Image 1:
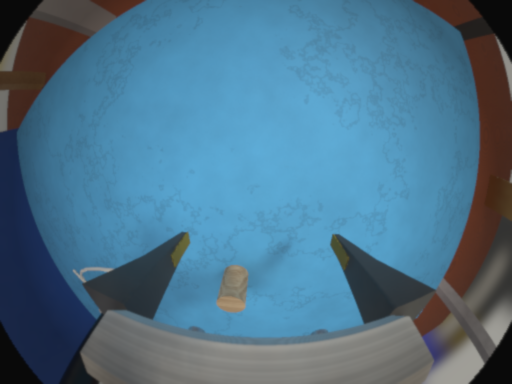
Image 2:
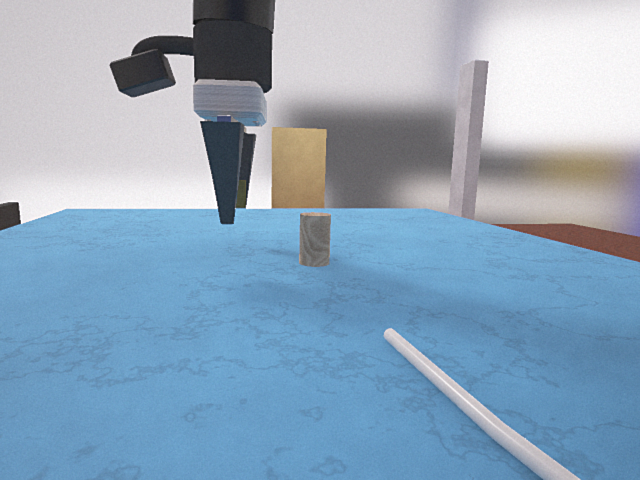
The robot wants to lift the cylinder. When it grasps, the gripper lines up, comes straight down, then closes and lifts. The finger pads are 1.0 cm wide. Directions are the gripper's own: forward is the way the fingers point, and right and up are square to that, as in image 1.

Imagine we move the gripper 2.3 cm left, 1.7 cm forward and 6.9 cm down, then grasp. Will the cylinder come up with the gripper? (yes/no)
yes

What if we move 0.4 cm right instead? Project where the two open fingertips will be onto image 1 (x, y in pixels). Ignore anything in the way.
[194, 237] and [335, 239]

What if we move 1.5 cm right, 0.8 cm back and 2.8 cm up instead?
[201, 205] and [362, 206]

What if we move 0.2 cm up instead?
[188, 235] and [331, 237]

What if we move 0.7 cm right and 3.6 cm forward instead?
[211, 215] and [324, 217]

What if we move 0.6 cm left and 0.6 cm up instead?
[180, 229] and [324, 232]

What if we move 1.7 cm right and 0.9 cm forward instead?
[214, 231] and [346, 231]
